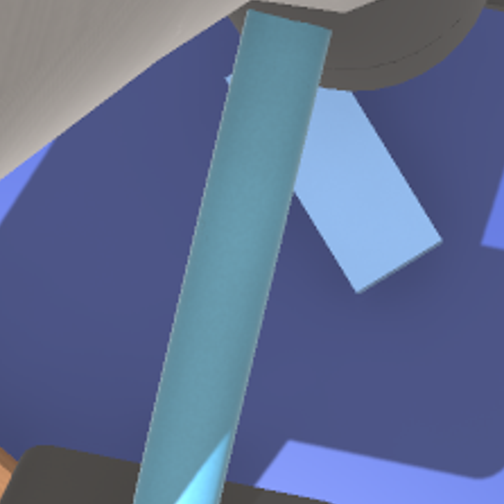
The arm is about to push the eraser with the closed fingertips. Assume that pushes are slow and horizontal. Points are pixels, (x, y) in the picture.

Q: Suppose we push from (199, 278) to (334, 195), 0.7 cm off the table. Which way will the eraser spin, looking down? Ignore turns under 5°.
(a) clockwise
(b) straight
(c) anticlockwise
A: c
